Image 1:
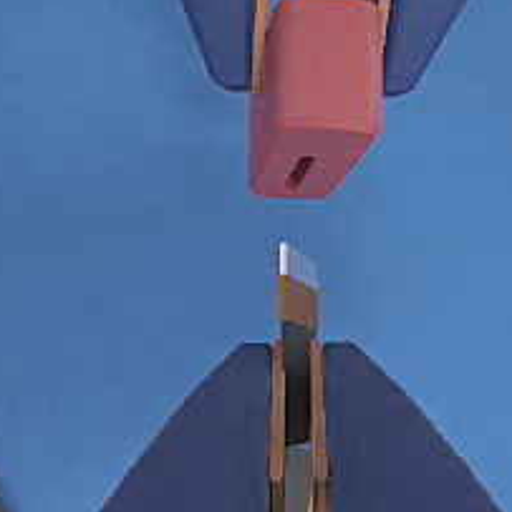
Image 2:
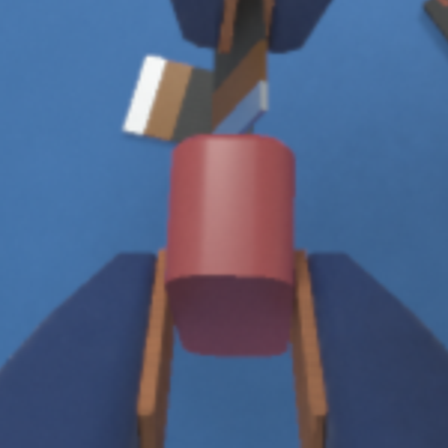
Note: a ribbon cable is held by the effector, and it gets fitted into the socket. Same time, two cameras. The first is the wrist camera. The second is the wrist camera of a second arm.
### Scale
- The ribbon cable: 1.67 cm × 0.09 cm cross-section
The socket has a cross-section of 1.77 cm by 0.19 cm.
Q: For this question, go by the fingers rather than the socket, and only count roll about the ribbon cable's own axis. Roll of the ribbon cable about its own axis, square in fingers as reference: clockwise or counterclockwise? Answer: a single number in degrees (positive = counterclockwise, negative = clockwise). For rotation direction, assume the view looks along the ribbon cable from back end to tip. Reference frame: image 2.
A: 15
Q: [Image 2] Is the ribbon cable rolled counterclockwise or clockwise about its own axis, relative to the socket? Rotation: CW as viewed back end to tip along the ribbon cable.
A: counterclockwise
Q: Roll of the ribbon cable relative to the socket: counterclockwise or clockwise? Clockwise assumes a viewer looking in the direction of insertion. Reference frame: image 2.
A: counterclockwise
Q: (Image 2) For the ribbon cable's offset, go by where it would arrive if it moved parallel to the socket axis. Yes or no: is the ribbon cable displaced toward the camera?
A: No
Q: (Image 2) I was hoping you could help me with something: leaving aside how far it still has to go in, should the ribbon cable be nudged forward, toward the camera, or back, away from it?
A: forward
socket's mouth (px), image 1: (297, 176)
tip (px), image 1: (299, 254)
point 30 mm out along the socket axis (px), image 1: (294, 395)
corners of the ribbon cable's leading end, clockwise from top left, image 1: (279, 243), (286, 243), (316, 264), (311, 264)
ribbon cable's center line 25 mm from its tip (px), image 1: (301, 438)
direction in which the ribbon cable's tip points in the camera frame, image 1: [-0.01, -0.99, 0.17]
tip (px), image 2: (237, 136)
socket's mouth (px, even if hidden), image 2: (241, 204)
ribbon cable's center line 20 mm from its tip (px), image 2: (237, 7)
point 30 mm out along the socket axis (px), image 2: (247, 0)
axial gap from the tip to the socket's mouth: 10.5 mm
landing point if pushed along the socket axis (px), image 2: (235, 211)
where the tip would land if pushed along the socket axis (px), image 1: (300, 181)
